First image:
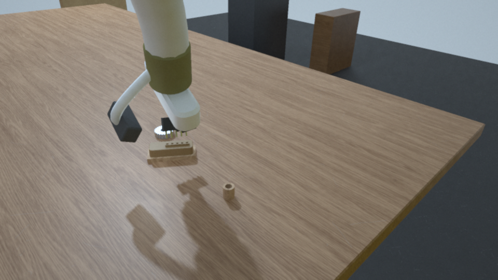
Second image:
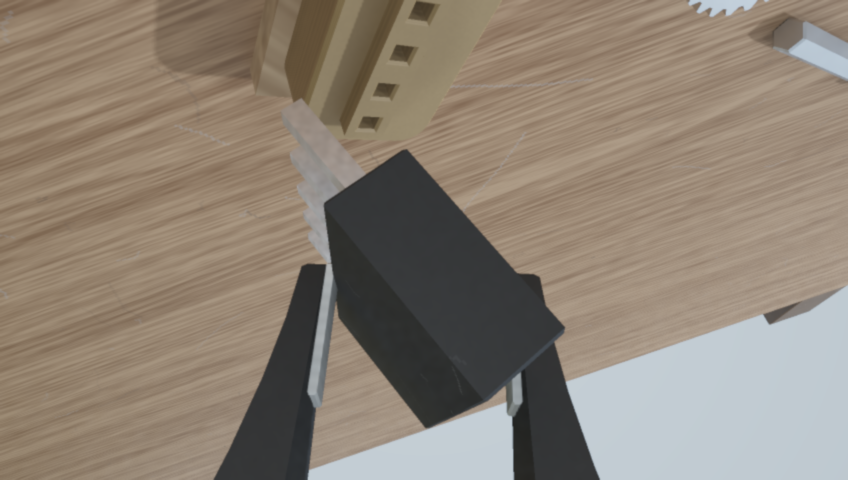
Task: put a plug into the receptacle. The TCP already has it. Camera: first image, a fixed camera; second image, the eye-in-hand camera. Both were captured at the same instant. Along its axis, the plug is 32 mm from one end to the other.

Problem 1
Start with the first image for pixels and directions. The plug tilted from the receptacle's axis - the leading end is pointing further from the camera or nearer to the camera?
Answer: Nearer

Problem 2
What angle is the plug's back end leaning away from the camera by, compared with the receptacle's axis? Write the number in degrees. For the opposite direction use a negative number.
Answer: 24.7

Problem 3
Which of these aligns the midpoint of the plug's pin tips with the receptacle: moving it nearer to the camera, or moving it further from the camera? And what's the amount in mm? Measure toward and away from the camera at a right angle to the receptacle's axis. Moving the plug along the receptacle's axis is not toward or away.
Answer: Further, 20.0 mm

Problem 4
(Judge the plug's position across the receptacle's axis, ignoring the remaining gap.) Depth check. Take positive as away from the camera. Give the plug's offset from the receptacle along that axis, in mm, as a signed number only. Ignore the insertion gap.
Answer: -20.0

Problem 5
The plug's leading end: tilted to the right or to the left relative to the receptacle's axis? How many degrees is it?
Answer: 0.0°

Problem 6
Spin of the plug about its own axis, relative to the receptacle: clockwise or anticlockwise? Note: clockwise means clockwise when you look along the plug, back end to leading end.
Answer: Anticlockwise

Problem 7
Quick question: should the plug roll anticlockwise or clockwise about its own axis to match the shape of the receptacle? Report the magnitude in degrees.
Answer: Clockwise, 21.6°
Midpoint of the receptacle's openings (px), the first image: (177, 143)
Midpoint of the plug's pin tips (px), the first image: (176, 137)
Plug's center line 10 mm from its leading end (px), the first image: (175, 130)
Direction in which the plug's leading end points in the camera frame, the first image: [0.07, 0.99, 0.12]
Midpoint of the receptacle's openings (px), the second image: (402, 55)
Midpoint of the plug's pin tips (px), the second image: (305, 184)
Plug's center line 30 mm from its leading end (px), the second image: (465, 378)
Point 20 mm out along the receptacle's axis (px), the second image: (441, 158)
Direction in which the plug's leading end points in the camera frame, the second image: [-0.64, -0.74, 0.21]
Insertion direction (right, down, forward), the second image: [-0.29, -0.86, 0.43]
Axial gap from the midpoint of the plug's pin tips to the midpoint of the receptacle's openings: 23.4 mm
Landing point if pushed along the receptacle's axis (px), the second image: (271, 47)
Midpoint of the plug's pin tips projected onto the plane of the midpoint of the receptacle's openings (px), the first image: (177, 149)

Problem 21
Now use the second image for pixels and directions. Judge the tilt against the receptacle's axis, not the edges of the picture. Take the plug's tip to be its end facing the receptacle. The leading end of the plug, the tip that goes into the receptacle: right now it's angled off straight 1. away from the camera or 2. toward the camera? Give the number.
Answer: 2

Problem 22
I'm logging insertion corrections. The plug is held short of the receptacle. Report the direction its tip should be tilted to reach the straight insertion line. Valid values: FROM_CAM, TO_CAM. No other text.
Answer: FROM_CAM
